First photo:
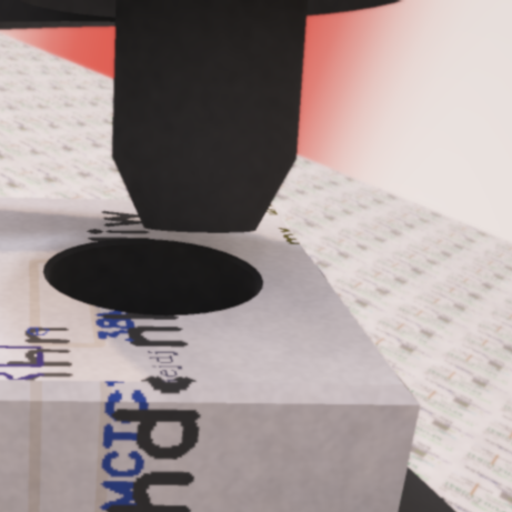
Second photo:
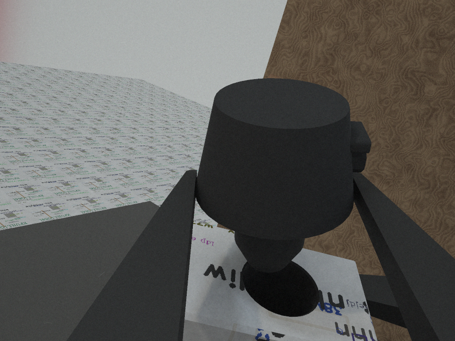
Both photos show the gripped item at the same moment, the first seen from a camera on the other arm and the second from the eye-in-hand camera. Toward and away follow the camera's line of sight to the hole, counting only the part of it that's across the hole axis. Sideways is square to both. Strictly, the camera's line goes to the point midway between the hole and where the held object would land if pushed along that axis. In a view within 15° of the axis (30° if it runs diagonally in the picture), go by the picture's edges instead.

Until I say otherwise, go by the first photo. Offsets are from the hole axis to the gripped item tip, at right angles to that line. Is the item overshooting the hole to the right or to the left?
right
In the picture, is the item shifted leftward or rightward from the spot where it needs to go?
It's shifted rightward.
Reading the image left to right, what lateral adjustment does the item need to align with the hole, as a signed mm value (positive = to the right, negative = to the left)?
-5 mm
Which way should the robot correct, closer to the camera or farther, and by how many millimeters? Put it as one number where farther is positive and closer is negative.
-6 mm
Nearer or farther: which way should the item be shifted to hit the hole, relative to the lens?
Nearer
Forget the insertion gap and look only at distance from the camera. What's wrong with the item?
Too far from the camera.
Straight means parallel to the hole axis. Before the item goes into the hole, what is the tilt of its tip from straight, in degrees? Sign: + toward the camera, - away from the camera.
+14°
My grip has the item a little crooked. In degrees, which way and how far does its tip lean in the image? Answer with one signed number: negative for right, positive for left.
-2°
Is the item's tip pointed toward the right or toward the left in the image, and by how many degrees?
Toward the right, 2°
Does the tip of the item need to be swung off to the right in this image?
No.
